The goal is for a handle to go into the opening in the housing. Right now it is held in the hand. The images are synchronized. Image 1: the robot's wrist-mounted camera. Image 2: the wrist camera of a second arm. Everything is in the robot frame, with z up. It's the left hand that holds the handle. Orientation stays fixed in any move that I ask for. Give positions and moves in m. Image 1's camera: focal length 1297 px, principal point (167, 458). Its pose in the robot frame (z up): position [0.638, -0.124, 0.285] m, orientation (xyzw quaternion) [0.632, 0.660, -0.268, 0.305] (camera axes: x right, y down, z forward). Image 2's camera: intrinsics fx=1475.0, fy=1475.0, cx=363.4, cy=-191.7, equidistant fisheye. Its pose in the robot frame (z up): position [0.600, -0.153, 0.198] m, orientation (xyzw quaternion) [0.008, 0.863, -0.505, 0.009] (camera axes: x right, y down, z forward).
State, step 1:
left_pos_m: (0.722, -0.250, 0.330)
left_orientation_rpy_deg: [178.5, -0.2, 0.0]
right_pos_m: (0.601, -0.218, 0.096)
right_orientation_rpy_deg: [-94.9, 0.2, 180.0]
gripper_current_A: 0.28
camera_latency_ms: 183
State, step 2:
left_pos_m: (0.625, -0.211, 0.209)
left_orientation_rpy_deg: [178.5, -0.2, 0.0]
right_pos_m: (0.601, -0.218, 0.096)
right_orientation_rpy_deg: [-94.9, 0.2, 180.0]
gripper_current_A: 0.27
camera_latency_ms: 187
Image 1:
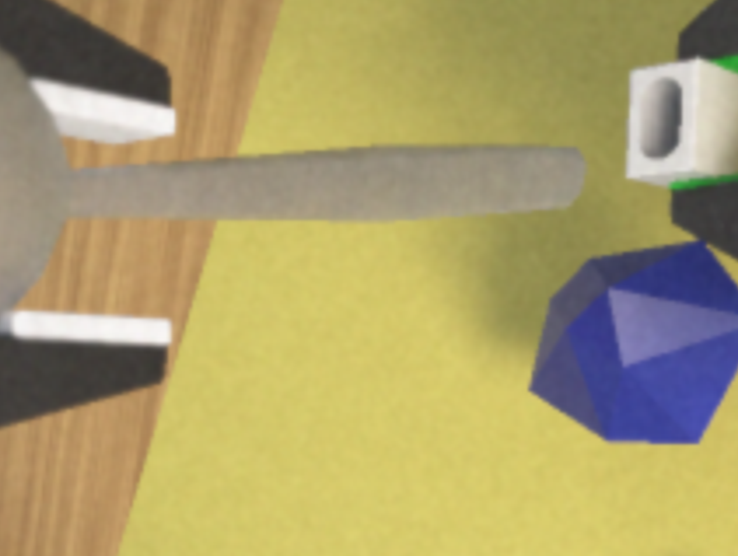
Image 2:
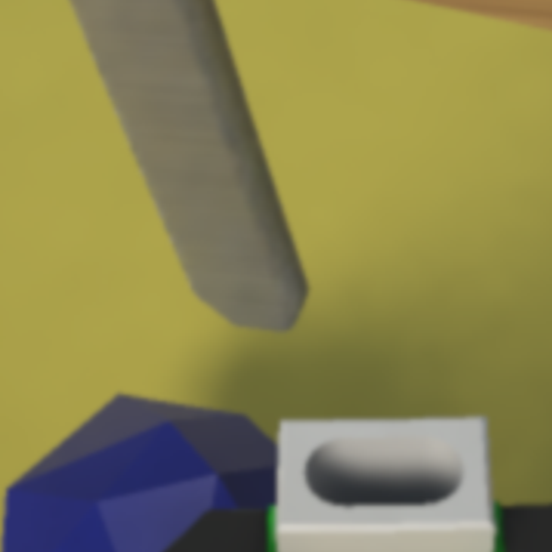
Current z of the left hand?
0.209

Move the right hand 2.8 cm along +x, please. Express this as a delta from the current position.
(0.028, 0.000, 0.000)

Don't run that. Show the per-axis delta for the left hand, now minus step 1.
(-0.097, 0.039, -0.121)

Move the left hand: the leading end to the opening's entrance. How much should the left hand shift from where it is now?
(-0.008, 0.007, -0.009)
